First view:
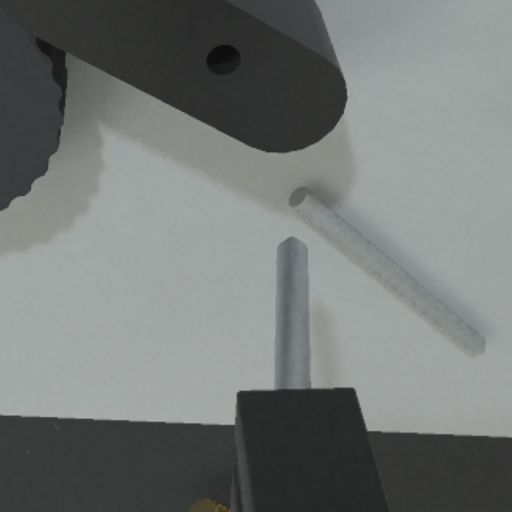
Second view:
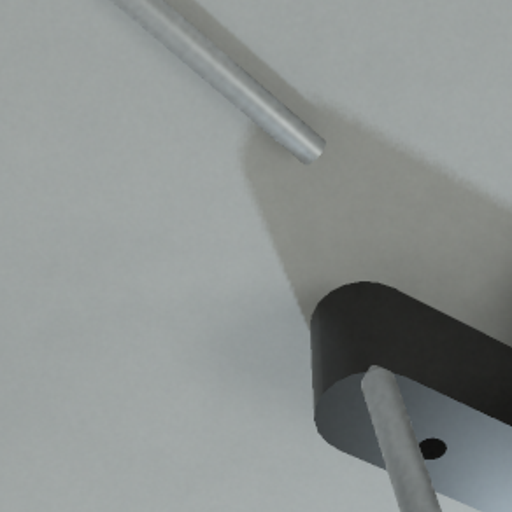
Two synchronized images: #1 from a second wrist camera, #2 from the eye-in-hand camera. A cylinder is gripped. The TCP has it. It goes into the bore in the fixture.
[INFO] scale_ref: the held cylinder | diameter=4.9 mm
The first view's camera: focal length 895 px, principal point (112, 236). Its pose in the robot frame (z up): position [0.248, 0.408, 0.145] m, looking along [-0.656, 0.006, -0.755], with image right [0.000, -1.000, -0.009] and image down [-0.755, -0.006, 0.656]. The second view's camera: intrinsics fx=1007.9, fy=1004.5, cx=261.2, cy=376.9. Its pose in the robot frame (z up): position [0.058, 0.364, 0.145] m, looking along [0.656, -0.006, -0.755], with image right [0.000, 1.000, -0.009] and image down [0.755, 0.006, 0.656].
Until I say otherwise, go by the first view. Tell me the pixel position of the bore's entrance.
(223, 60)
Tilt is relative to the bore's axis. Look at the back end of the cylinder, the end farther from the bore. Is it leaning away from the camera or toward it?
Toward it
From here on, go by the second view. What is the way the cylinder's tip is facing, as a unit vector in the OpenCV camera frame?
[-0.14, -0.67, 0.73]
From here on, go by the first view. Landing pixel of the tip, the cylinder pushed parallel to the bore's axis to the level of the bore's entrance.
(283, 198)
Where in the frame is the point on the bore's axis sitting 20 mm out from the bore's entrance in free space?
(236, 135)
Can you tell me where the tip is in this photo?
(292, 239)
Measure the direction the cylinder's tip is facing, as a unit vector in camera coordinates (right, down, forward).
[0.15, -0.63, 0.76]
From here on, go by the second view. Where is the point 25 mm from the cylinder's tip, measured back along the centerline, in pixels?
(416, 499)
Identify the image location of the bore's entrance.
(431, 449)
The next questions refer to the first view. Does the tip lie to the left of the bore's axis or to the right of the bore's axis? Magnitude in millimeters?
Right, 5.1 mm
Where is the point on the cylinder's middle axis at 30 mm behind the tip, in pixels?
(292, 377)
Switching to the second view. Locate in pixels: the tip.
(373, 368)
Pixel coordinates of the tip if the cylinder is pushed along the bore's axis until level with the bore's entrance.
(368, 323)
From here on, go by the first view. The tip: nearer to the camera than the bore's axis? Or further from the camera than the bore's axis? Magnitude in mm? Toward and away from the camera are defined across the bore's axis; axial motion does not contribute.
Further, 29.2 mm
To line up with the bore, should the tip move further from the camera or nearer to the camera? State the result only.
Nearer
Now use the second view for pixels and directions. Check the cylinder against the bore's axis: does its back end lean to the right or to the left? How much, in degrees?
Right, 8°
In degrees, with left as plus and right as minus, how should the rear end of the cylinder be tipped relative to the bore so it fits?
+8°
